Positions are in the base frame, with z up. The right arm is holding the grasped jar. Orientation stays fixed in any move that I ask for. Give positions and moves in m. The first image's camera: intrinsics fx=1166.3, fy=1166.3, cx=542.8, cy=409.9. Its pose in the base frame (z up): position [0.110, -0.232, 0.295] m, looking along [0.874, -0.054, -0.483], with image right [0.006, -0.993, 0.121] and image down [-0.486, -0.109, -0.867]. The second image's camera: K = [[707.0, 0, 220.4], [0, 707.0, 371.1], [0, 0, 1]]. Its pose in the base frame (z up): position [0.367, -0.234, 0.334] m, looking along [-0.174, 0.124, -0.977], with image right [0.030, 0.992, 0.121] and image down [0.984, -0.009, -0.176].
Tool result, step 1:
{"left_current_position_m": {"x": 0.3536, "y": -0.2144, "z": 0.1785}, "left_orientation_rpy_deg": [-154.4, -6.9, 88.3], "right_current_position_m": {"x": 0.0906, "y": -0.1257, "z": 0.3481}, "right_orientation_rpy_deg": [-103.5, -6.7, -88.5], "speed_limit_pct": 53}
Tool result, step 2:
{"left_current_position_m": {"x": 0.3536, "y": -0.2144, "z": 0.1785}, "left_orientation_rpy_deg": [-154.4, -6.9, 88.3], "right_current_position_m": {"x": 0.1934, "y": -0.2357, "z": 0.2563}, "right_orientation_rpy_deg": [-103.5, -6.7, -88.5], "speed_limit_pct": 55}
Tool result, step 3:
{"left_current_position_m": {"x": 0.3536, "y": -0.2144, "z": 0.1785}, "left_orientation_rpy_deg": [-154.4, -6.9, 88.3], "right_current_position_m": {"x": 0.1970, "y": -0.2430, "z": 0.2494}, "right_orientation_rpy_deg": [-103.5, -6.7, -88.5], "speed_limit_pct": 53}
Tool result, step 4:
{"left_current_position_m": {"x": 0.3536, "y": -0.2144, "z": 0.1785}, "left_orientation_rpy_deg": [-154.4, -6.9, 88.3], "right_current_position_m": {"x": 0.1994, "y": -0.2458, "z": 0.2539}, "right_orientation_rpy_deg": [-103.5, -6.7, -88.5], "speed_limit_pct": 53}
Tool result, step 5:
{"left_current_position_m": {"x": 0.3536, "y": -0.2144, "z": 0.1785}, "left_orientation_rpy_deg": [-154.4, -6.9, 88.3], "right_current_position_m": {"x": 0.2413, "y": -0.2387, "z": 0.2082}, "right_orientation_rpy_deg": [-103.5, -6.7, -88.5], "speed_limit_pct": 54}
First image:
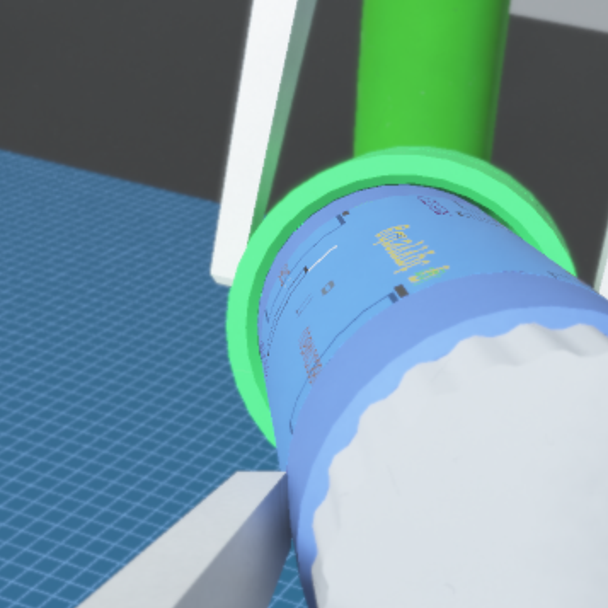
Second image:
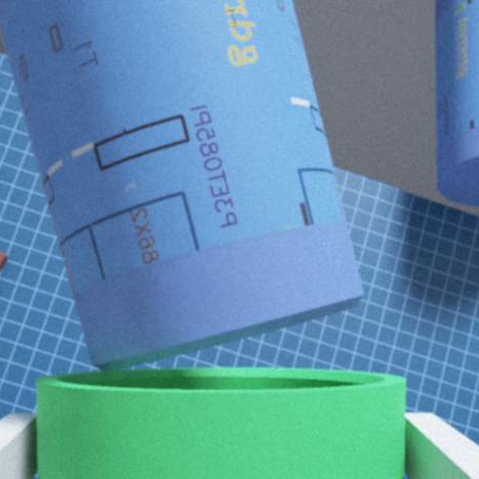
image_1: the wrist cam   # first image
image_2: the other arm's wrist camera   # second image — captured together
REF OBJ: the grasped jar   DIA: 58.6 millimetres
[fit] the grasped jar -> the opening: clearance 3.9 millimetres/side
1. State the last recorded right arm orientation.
[-103.5, -6.7, -88.5]
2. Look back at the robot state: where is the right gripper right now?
{"x": 0.2413, "y": -0.2387, "z": 0.2082}
